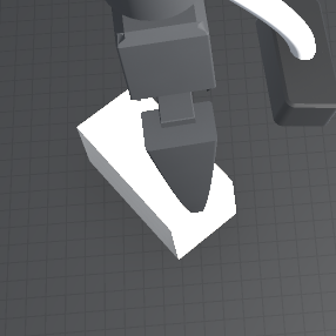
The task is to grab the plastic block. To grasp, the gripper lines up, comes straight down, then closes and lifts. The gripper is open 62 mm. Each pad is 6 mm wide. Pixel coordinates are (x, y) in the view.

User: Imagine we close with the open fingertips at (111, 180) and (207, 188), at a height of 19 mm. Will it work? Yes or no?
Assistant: No
